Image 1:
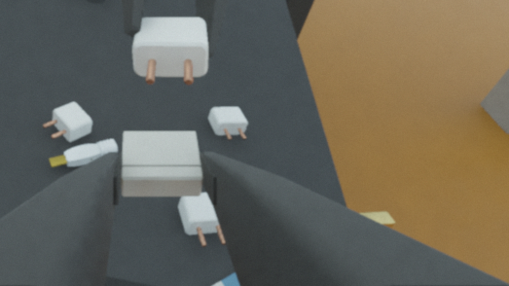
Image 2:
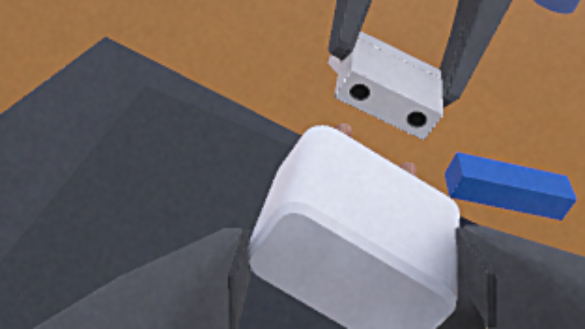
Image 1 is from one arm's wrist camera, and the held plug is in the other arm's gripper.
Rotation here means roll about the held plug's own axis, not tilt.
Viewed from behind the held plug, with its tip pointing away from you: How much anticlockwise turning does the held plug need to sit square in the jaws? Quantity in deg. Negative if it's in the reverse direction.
30
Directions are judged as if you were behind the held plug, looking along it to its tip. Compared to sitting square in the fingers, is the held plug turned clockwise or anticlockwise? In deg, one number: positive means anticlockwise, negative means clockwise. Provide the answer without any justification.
-30
